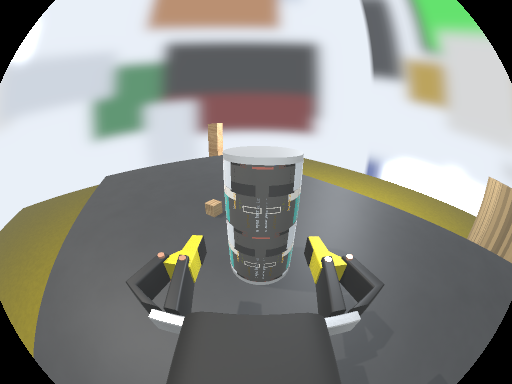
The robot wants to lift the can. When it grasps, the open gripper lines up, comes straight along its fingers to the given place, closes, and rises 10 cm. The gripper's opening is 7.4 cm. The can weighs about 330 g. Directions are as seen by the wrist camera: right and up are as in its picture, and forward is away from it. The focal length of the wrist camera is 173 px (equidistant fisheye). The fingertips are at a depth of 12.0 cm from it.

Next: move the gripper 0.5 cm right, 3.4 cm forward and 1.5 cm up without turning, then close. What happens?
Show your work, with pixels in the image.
Open fingertips: [220, 217] and [301, 218]
Their height above the table: 6.3 cm
Way in: clear.
The fingers overlap it by 2.6 cm from their tips.
Width at the pads: 6.3 cm
Once gripped, the pads press on it about 15° from head-on.
Weight: about 330 g
Center of mass: [261, 216]
The pads can hold that.
Answer: It's held firmly, and lifts cleanly.
